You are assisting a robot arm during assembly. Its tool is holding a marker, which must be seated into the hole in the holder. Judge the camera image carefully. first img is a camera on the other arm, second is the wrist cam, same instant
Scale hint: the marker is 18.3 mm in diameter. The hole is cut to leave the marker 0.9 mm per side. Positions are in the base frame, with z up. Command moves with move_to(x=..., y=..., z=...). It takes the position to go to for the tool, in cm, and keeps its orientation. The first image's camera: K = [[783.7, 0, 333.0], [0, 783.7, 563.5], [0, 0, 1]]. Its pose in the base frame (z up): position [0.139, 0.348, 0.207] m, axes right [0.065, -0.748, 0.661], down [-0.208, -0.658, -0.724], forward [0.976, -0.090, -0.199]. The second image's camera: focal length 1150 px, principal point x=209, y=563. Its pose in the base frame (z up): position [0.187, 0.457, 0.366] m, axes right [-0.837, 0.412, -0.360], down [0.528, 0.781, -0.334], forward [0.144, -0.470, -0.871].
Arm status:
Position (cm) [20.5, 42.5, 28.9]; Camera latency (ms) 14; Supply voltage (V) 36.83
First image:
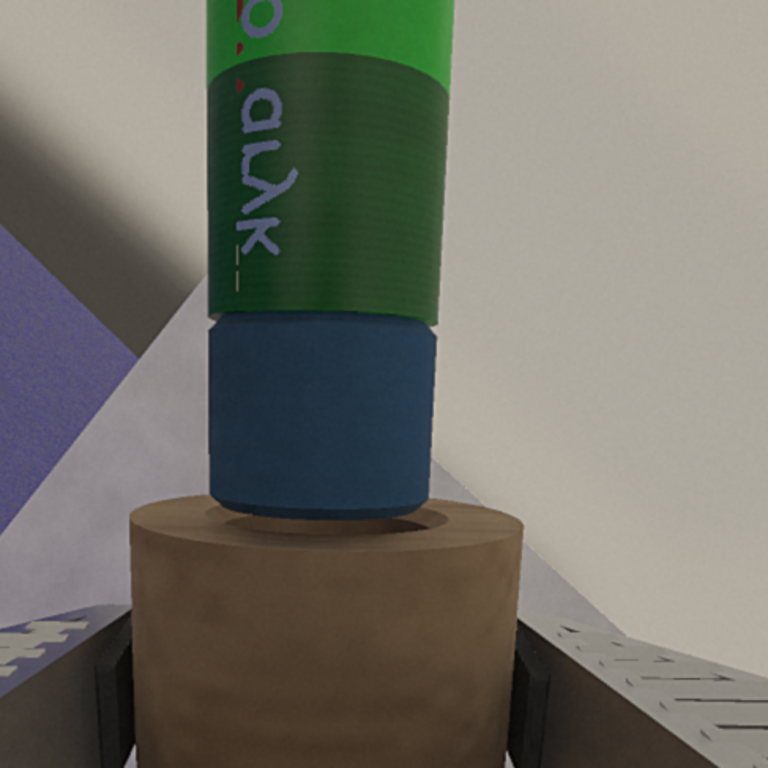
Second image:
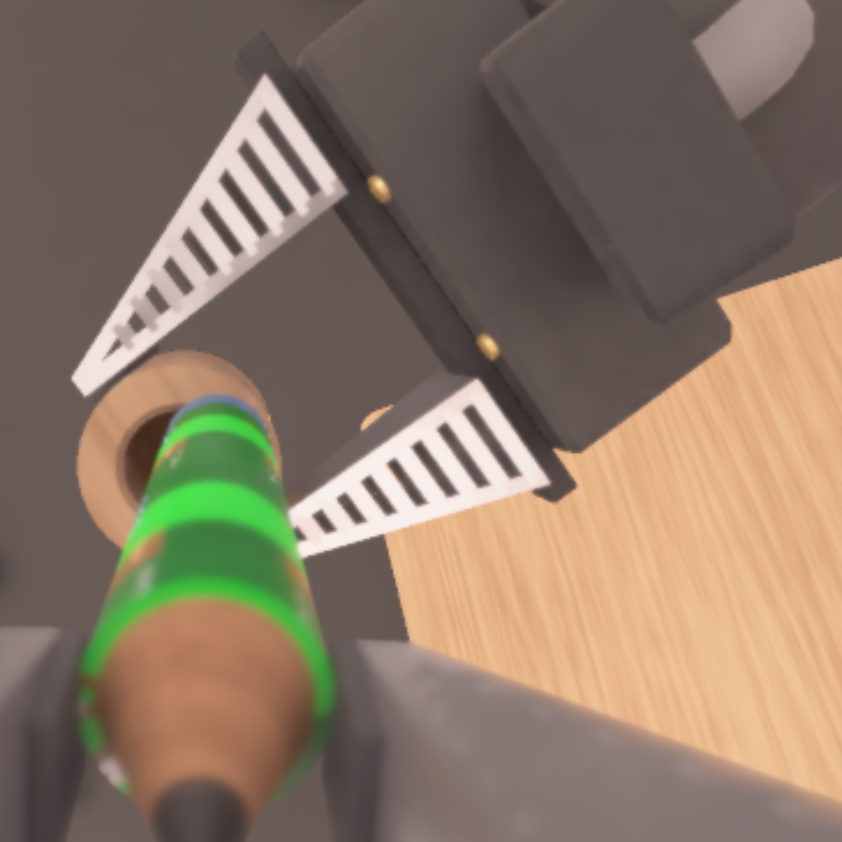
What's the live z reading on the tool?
28.9 cm

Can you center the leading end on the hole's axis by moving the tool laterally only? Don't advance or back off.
move_to(x=21.3, y=42.5, z=28.9)
